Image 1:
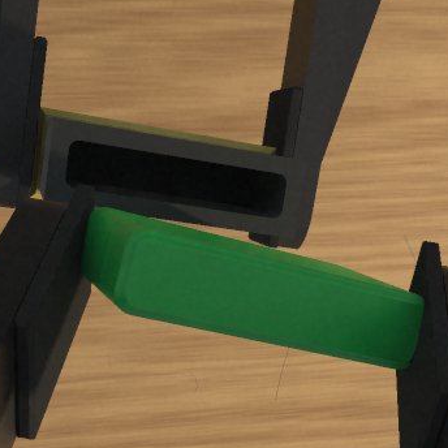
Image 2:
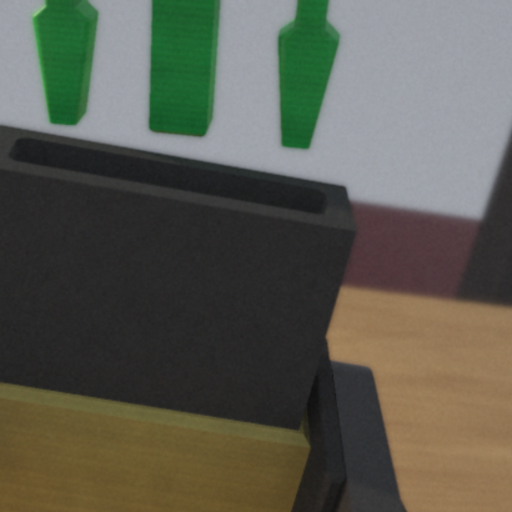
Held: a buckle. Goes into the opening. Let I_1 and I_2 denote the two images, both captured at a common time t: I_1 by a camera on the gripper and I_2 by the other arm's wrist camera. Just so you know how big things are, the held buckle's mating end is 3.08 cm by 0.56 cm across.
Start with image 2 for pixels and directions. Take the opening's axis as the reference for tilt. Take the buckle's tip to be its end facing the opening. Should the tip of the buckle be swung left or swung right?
It should be swung left.
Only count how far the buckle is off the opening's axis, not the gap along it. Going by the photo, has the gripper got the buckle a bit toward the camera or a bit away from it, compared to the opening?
A bit away from the camera, 9.2 mm.
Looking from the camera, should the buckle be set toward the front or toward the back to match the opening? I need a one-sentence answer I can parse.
It should be set toward the front.
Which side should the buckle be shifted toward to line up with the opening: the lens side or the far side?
the lens side
